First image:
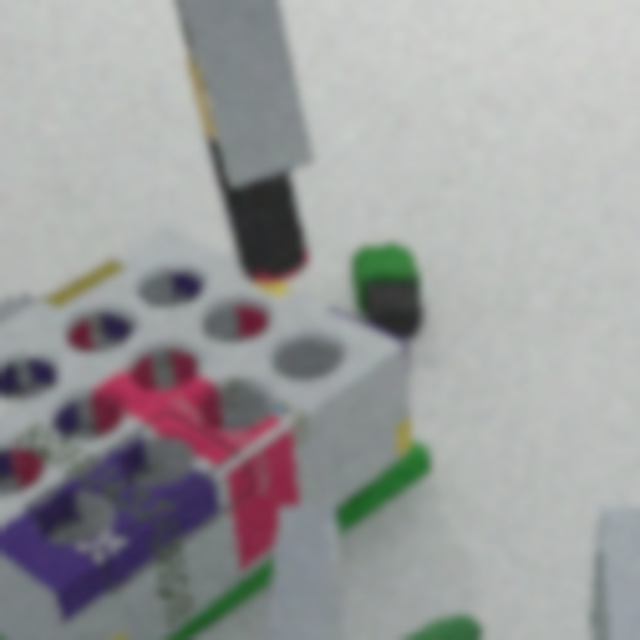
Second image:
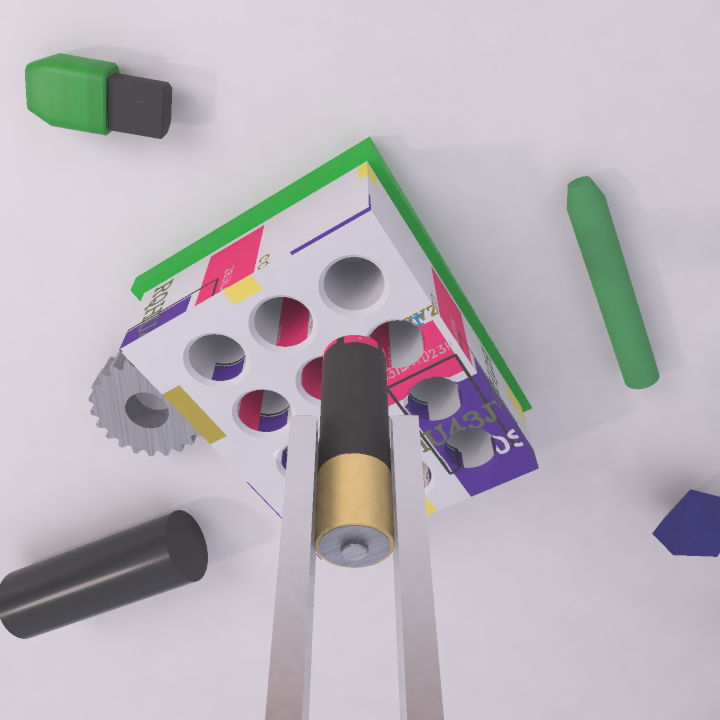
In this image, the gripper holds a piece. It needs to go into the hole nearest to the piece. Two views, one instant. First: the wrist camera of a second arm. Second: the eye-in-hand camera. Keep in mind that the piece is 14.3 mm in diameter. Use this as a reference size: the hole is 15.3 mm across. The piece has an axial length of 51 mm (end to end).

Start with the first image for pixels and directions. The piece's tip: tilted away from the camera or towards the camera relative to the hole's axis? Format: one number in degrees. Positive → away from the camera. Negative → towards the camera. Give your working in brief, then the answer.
If it were straight, the piece would be seen about 57° from end-on
It's seen about 56° from end-on
Its tail end leans 57 - 56 = 1° towards the camera, so its tip points away from the camera
Answer: +1
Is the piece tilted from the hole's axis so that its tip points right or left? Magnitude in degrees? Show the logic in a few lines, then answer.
Tip at (275, 264)
10 mm back along its center line: (265, 224)
If it were straight, that would be at (271, 222)
The difference has a component of 6.4 px left
At about 5.06 px/mm, that's 6.4 / 5.06 = 1.3 mm
Its tail end leans asin(1.3 / 10) = 7° that way, so its tip points right
Answer: 7 deg right
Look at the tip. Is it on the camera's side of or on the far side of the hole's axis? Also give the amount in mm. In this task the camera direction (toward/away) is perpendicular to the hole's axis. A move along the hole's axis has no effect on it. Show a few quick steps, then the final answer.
The first image: tip at (275, 264), hole at (306, 354)
The second image: tip at (354, 357), hole at (354, 286)
Let g be the gap along the axis, d the offset away from the first image's camera, and s the offset to the right in the first image
s ≈ -4.6 mm
In the first image it looks 18.7 mm out along the axis: 0.8 g + 0.59 d + 0.01 s = 18.7
In the second image it looks 0.0 mm across the axis (right is positive): -0.98 d + 0.19 s = 0.0
Solving: g = 24.1 mm, d = -0.9 mm
Answer: 0.9 mm to the camera's side
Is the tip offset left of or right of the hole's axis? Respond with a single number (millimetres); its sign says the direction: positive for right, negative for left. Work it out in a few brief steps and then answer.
Tip at (275, 264), hole at (306, 354)
Gap along the axis ≈ 24.0 mm
Pushed straight in, it lands at (284, 359)
Its miss has a component of 21.7 px left
Scale that way ≈ 4.75 px/mm
Offset = 21.7 / 4.75 = 4.6 mm
Answer: -4.6
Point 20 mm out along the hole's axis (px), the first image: (299, 276)
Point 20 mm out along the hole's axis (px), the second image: (354, 330)
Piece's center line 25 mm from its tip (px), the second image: (354, 441)
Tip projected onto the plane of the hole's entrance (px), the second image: (354, 302)
